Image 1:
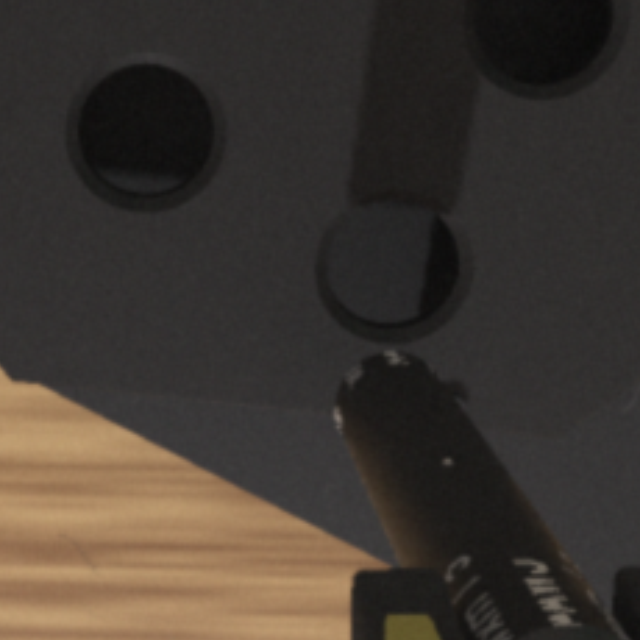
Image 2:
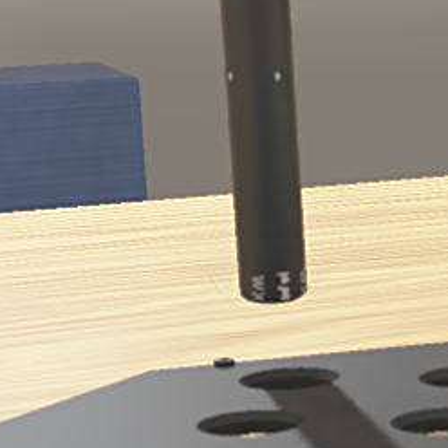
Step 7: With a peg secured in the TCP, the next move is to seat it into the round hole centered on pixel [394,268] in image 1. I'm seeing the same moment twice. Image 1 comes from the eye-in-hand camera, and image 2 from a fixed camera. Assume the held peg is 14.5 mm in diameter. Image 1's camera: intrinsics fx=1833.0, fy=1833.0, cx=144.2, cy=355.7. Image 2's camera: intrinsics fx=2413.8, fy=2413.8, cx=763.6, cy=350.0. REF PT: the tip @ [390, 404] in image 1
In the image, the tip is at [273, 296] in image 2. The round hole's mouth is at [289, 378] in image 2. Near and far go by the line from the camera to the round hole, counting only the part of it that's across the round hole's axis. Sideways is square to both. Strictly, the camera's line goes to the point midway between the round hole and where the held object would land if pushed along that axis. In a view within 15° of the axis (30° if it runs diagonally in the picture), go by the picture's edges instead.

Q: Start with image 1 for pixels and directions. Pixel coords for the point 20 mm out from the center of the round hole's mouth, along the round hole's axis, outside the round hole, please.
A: [414, 309]
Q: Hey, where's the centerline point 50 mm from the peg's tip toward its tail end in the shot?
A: [463, 531]
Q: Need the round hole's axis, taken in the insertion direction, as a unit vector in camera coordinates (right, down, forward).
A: [0.01, -0.30, 0.95]
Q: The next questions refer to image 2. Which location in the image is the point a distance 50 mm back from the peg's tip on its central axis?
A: [259, 65]
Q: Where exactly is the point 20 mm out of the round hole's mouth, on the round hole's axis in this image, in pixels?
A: [284, 285]
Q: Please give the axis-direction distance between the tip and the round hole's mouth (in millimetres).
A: 15 mm
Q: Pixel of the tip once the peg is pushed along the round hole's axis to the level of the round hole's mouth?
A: [277, 364]
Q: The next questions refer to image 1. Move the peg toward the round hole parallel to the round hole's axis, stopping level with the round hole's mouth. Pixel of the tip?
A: [377, 368]
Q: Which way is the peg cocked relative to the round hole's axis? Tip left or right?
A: left
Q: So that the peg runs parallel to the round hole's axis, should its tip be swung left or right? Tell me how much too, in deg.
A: right, 3°
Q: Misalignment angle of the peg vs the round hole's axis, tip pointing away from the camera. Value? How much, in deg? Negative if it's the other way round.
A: 3
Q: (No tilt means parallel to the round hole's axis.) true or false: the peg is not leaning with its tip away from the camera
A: false
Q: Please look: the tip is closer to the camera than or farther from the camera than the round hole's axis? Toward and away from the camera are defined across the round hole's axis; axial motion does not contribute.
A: farther
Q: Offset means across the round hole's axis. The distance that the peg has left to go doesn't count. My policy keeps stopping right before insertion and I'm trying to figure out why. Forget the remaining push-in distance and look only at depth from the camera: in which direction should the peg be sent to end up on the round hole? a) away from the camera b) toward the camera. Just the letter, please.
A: b
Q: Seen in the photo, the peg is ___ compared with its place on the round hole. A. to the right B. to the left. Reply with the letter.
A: B
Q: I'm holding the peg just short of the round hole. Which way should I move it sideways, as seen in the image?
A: Right.
